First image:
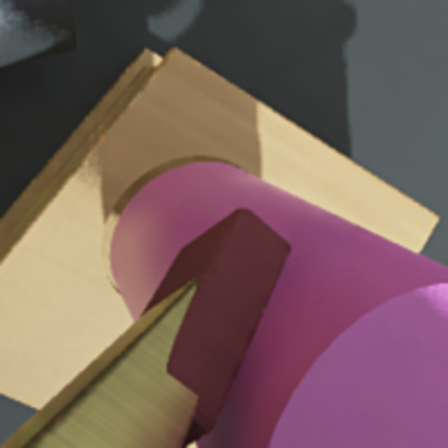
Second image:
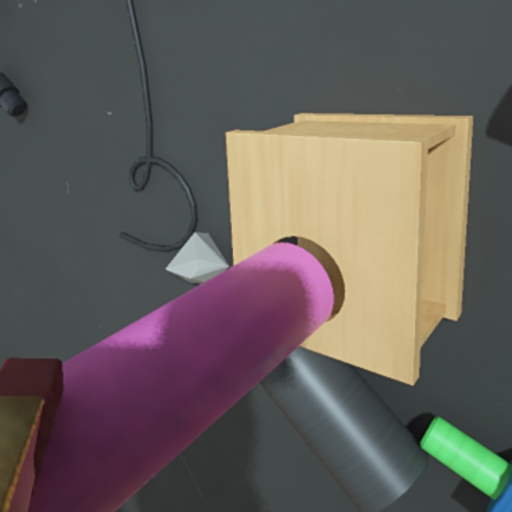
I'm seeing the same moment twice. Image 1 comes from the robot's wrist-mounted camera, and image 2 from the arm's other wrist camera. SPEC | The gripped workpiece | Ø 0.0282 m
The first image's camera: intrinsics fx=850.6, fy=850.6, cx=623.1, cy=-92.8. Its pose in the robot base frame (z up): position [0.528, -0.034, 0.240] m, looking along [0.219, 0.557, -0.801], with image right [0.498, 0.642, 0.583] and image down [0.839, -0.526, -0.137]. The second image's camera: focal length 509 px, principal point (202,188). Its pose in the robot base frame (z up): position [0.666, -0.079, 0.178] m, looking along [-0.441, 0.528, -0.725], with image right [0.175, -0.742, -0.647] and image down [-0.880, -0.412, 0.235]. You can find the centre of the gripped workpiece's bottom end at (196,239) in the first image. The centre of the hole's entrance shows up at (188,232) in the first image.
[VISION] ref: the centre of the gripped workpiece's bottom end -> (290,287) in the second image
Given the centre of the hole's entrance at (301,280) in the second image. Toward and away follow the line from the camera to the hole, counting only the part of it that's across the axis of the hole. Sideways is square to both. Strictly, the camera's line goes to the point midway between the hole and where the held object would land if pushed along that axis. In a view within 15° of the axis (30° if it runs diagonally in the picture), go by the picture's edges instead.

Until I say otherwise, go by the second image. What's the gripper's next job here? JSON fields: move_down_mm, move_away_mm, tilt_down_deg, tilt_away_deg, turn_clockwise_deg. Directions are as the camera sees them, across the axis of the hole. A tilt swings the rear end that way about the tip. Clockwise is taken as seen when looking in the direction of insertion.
{"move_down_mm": 0.3, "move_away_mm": 0.2, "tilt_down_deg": 0, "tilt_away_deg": 0, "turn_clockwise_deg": 0}
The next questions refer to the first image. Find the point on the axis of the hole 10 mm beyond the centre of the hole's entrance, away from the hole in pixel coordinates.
(197,241)
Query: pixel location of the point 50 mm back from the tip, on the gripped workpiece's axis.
(260,299)
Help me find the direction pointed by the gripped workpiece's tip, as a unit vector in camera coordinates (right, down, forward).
[-0.58, 0.14, 0.80]
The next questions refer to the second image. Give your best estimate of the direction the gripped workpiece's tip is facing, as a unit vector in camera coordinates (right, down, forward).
[0.65, -0.24, 0.72]
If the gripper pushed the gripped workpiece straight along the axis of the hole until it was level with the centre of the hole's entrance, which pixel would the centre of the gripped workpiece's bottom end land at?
(301,279)
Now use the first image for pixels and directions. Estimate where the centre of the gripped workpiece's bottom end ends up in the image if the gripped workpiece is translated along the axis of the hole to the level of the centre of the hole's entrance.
(190,233)
